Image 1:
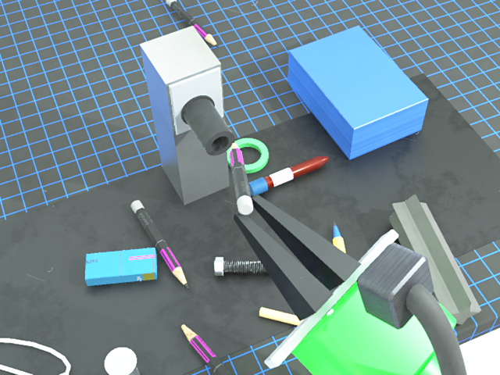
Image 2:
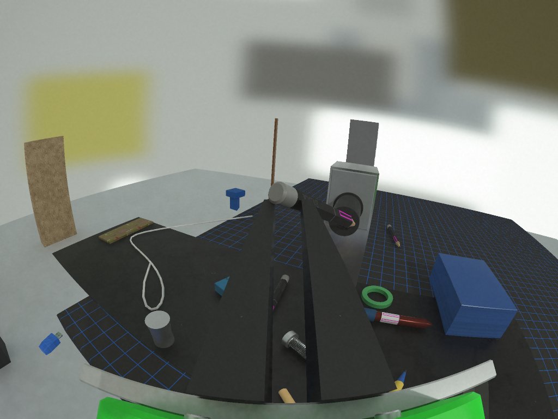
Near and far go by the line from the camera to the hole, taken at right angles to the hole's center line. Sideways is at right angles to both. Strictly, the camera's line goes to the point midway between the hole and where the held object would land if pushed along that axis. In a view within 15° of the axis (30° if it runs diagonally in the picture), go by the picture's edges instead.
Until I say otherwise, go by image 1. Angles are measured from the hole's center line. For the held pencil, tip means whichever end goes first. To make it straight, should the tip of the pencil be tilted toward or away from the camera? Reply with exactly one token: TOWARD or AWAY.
TOWARD

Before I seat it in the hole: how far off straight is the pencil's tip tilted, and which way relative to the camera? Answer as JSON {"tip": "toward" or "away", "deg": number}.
{"tip": "away", "deg": 30}

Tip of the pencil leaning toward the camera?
No

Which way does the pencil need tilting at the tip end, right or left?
Left

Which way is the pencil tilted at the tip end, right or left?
Right

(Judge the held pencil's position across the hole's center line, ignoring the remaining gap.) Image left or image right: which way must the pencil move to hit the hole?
Image left
